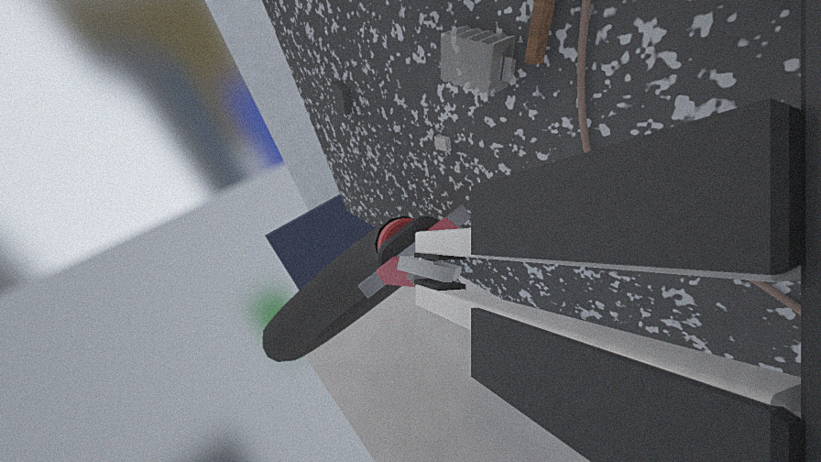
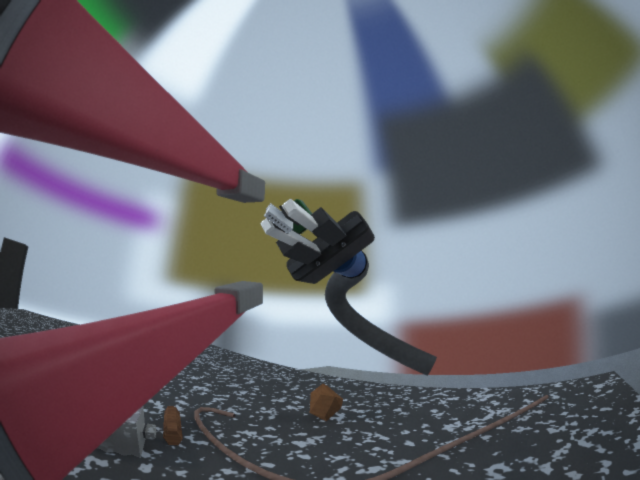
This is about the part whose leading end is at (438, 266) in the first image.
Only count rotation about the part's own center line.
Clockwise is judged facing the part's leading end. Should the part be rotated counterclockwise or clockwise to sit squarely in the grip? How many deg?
clockwise, 12.7 degrees

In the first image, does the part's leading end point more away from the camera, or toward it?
away

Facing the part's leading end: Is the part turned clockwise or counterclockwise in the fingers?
counterclockwise

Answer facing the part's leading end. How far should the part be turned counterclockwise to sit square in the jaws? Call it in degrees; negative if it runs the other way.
-12.7
